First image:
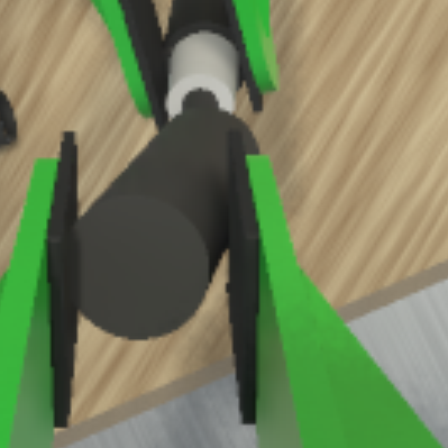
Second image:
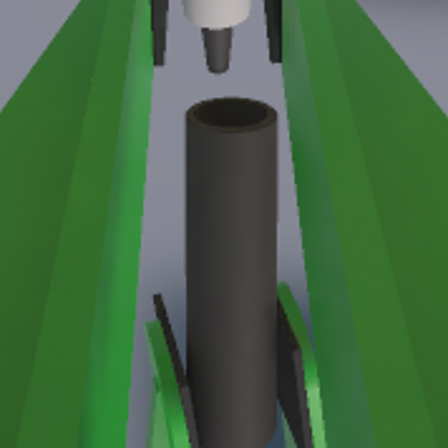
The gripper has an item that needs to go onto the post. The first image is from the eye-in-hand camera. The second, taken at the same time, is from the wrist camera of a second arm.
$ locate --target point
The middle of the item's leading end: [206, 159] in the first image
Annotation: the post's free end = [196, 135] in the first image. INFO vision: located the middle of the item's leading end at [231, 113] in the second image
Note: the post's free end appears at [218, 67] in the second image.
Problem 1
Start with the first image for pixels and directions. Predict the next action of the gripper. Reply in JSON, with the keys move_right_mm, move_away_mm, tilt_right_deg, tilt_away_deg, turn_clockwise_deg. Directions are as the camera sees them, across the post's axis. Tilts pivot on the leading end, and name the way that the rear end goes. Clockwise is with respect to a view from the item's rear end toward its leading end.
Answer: {"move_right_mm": -1.6, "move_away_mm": 0.7, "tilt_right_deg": 7, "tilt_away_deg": 15, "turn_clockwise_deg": 0}
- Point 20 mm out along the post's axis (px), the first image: [188, 209]
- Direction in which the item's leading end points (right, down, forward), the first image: [0.15, -0.17, 0.97]
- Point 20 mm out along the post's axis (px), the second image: [221, 178]
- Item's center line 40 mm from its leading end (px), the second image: [231, 367]
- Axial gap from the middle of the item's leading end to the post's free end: 7.9 mm
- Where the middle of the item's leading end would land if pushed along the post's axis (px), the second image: [230, 67]
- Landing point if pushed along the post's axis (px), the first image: [209, 132]
